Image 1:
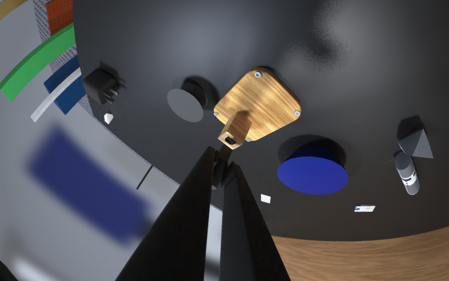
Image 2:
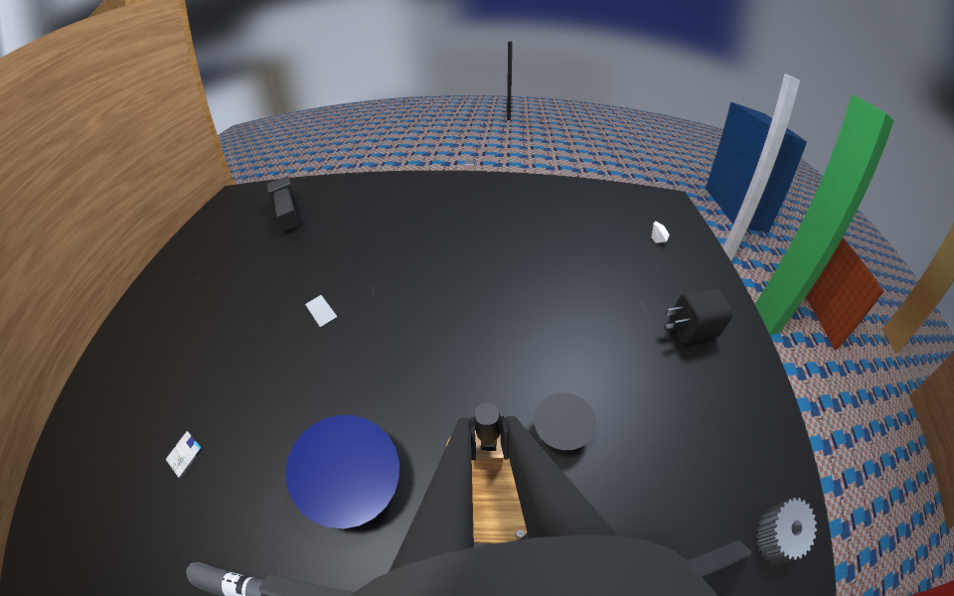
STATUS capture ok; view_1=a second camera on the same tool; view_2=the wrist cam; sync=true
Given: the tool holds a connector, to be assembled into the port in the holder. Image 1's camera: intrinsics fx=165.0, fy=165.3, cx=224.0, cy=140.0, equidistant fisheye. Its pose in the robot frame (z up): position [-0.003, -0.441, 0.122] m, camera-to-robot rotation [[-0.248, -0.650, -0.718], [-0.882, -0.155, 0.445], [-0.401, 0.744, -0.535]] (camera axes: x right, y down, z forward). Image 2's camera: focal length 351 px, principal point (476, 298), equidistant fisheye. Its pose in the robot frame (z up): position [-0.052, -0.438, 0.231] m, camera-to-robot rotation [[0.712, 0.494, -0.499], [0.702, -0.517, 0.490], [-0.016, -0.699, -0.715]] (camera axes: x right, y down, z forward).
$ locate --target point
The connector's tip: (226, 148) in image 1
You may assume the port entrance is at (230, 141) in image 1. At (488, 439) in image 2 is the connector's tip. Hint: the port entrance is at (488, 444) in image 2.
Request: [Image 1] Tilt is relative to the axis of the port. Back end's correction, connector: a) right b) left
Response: b
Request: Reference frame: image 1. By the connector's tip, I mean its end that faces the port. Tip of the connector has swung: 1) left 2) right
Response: 1
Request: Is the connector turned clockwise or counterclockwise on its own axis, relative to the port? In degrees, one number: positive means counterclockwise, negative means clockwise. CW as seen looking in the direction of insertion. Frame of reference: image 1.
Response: 4.8
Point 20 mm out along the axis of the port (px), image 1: (219, 161)
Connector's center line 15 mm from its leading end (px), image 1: (218, 164)
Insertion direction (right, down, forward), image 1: [0.40, -0.74, 0.53]
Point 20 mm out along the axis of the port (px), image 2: (489, 429)
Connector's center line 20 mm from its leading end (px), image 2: (487, 424)
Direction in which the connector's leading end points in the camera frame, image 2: [0.05, 0.69, 0.72]
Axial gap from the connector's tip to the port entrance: 0.74 cm
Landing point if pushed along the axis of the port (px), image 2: (488, 444)
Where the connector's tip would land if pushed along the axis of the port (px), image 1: (230, 141)
